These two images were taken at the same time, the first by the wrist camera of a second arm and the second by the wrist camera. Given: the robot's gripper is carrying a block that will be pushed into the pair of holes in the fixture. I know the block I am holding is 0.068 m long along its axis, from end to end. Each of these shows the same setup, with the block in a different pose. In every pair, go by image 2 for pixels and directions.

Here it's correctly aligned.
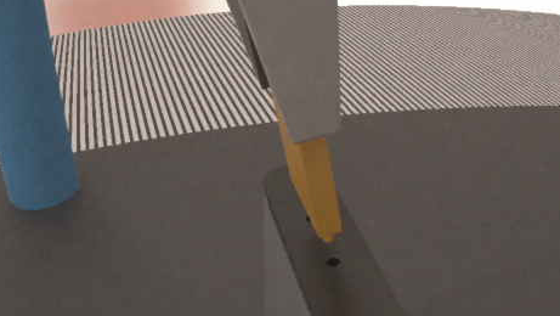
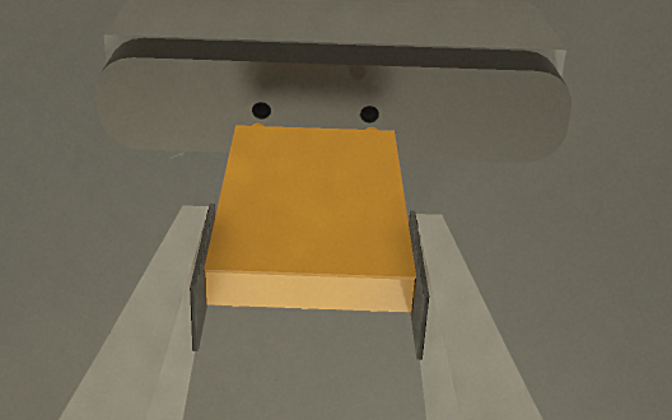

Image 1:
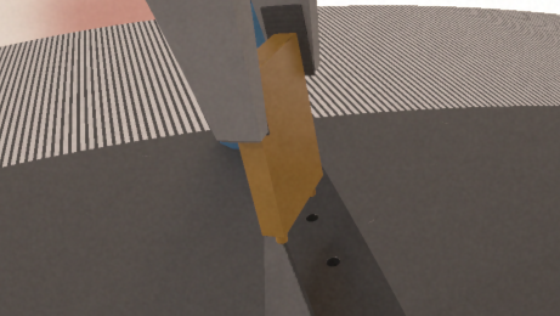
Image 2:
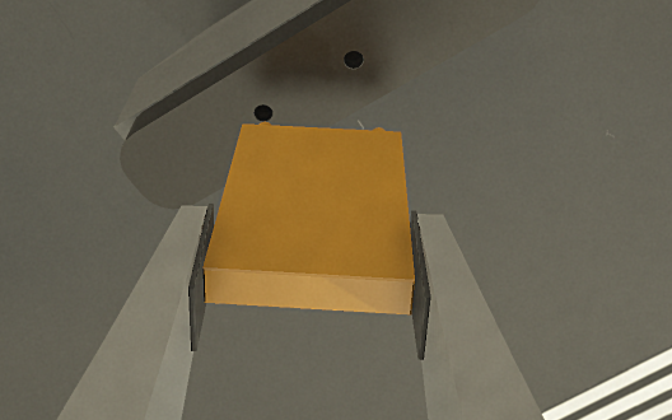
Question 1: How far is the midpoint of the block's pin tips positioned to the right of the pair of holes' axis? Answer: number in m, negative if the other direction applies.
0.0044
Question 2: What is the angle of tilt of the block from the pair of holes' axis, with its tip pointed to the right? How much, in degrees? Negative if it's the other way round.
2
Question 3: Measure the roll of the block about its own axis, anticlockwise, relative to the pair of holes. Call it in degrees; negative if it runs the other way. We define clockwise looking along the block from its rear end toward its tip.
-35
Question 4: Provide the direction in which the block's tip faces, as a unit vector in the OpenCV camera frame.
[0.06, -0.42, 0.90]
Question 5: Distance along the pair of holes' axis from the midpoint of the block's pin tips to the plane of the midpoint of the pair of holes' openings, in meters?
0.0137 m

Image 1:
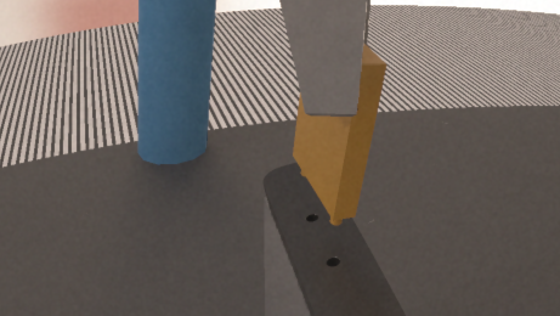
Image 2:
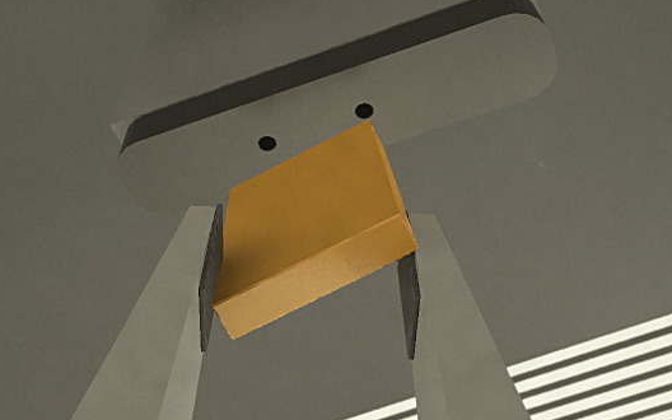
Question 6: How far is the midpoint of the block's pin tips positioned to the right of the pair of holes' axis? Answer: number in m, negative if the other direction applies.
-0.0030
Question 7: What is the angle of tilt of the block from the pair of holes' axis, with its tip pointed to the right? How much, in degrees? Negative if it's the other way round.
-1
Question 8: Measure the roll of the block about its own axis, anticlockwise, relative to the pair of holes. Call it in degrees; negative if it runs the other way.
6
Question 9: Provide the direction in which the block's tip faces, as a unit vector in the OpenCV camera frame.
[-0.03, -0.26, 0.97]
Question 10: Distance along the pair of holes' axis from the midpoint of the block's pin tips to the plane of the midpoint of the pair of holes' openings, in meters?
0.0182 m

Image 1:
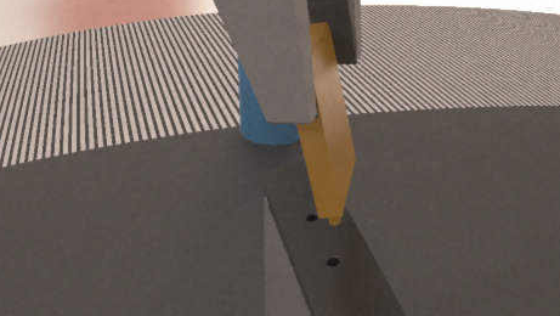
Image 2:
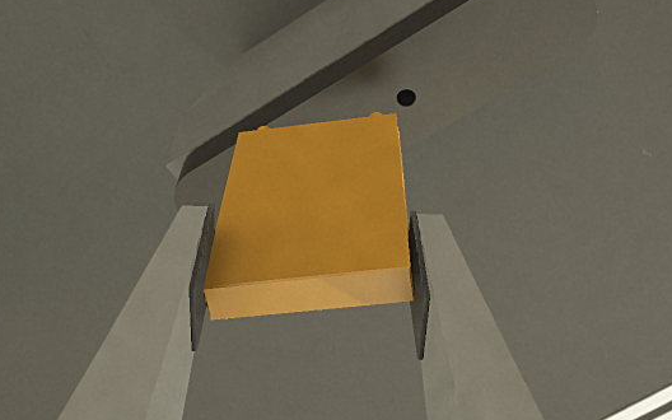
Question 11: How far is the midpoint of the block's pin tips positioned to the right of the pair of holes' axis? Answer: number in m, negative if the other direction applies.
-0.0113
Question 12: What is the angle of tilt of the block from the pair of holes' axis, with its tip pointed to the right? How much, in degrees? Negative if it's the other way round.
2
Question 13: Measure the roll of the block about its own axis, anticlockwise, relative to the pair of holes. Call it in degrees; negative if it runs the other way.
-25
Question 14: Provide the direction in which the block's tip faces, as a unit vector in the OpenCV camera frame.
[0.05, -0.45, 0.89]
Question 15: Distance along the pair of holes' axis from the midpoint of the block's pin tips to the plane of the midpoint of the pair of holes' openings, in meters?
0.0116 m

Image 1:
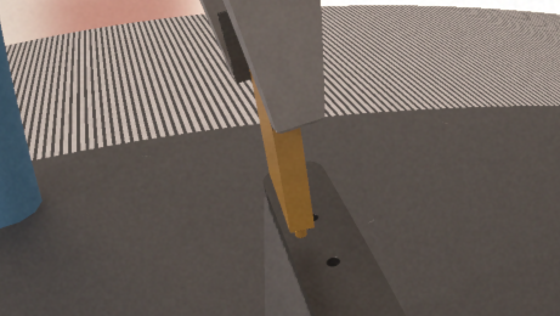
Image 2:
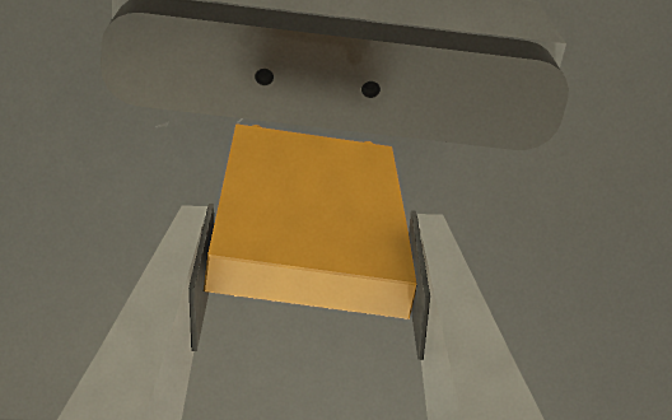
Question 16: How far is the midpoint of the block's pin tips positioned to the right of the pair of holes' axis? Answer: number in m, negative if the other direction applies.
-0.0011
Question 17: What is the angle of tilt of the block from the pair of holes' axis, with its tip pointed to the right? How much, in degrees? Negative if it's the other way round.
-1
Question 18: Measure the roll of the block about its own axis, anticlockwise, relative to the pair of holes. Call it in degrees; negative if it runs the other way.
-2
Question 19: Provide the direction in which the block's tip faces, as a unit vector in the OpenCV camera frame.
[0.01, -0.37, 0.93]
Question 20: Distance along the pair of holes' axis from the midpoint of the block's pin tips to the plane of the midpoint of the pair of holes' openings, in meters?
0.0167 m
